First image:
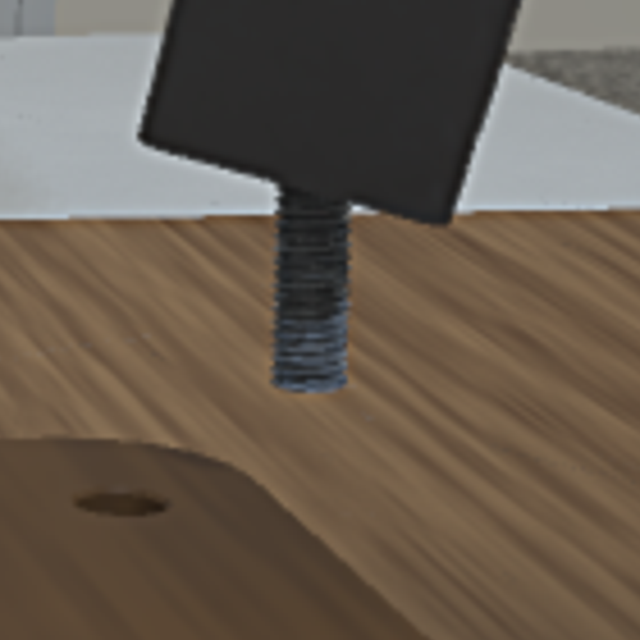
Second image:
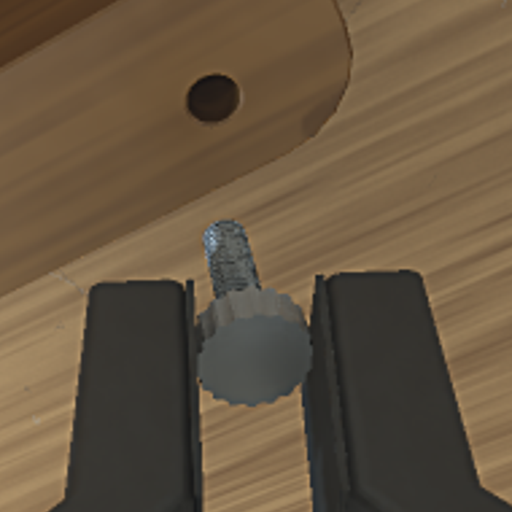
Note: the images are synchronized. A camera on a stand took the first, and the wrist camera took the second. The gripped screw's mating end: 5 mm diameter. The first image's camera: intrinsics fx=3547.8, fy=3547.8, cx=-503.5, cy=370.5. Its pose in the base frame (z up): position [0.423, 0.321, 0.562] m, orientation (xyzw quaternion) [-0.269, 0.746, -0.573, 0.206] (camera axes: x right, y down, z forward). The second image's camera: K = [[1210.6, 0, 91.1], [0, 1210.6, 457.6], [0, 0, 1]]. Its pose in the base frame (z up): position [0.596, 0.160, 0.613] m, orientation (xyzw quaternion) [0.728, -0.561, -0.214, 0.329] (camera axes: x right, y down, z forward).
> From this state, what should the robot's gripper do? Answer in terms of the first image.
Move the gripped screw 0.012 m to the left and 0.002 m away from the viewer. Then push it straight in.
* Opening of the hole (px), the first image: (120,501)
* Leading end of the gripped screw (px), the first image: (308,384)
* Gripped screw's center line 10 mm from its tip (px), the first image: (312,233)
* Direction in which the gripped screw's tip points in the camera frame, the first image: [0.03, 0.97, 0.24]
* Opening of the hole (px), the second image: (214,100)
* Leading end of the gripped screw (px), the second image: (224,236)
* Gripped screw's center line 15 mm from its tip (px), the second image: (244,318)
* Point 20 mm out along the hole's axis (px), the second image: (240,204)
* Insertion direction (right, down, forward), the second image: [-0.06, -0.72, 0.69]
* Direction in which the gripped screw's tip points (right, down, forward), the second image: [-0.06, -0.70, 0.72]
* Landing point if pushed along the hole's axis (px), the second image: (213,190)
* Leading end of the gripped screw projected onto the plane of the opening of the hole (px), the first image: (300,519)

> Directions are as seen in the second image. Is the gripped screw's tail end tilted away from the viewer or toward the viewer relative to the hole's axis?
Toward
